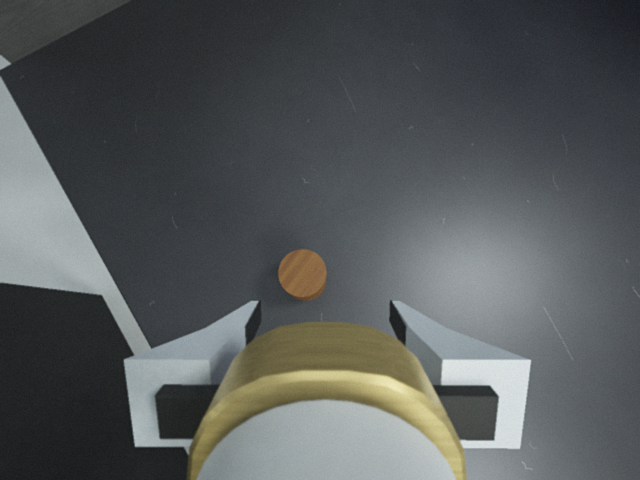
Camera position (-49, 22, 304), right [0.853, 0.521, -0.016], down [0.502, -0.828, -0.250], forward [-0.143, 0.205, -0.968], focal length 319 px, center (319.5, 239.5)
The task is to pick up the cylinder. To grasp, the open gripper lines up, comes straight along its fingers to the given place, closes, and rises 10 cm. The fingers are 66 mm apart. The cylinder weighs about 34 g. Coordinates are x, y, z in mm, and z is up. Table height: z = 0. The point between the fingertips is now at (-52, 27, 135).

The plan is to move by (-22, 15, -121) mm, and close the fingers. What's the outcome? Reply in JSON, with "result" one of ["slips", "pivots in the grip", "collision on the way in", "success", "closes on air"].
{"result": "success"}

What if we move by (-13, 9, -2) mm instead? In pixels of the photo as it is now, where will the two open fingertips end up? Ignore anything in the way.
(251, 283) and (374, 283)

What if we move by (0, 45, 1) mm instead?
(307, 237) and (430, 236)

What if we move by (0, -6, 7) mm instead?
(251, 320) and (386, 320)
